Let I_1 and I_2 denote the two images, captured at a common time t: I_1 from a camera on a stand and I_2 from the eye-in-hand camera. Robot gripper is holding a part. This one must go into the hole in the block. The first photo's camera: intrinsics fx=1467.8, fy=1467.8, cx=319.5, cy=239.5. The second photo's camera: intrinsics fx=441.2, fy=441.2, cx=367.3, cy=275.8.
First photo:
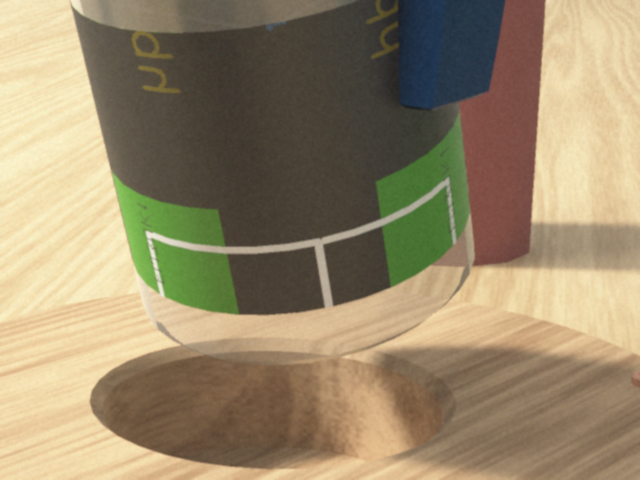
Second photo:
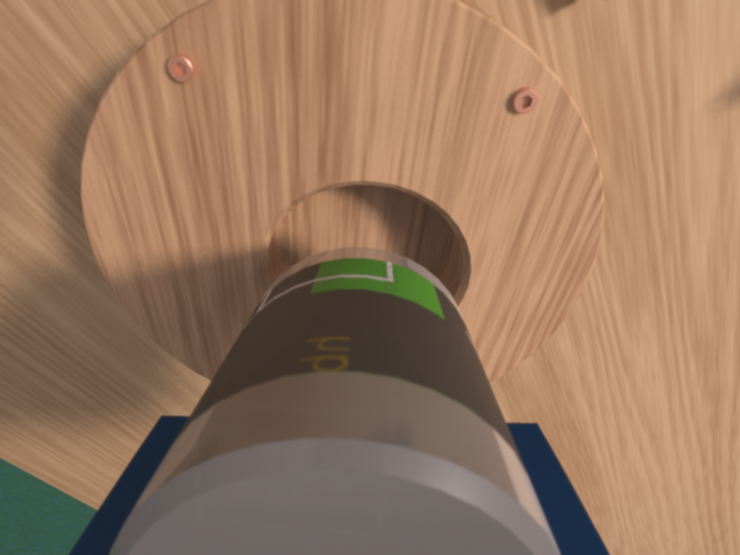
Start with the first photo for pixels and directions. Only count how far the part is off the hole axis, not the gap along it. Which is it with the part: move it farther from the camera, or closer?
Move it closer to the camera, 5.5 mm.

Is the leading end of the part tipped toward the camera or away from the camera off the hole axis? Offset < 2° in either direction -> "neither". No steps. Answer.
Away

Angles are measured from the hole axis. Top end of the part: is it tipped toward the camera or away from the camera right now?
toward

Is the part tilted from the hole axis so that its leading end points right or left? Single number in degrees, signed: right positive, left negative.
10

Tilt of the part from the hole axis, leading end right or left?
Right
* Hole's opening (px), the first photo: (273, 395)
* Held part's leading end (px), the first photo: (308, 275)
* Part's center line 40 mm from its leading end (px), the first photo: (271, 57)
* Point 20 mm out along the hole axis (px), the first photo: (276, 281)
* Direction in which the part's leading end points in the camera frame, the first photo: [0.14, 0.86, 0.49]
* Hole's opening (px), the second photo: (364, 277)
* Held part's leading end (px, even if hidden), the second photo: (358, 345)
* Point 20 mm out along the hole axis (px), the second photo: (362, 326)
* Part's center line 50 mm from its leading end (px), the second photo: (346, 501)
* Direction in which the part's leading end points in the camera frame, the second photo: [0.02, -0.35, 0.94]
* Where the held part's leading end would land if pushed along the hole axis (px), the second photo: (360, 297)
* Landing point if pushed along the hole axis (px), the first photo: (305, 384)

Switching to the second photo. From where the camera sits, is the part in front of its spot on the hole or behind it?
behind

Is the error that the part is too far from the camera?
Yes
